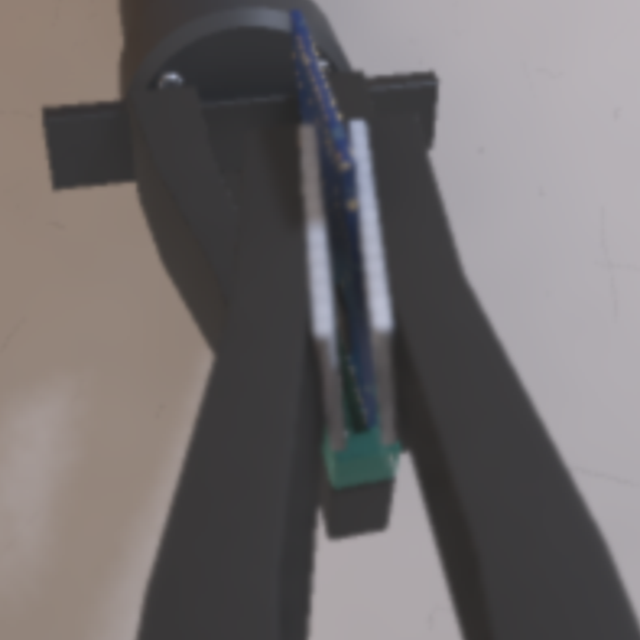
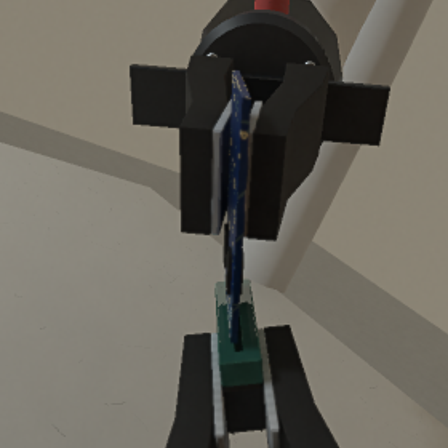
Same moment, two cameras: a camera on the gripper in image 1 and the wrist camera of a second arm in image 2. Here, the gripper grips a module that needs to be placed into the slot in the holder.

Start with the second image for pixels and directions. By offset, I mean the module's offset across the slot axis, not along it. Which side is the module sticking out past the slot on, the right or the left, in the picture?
left
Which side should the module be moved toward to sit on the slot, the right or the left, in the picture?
right
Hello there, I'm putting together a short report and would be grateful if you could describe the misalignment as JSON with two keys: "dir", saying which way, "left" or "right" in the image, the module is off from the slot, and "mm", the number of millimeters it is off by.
{"dir": "left", "mm": 1.2}
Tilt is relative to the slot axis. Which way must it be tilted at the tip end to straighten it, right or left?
right
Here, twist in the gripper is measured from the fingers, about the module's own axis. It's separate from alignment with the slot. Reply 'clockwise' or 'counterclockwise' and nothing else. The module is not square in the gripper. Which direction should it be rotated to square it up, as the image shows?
clockwise
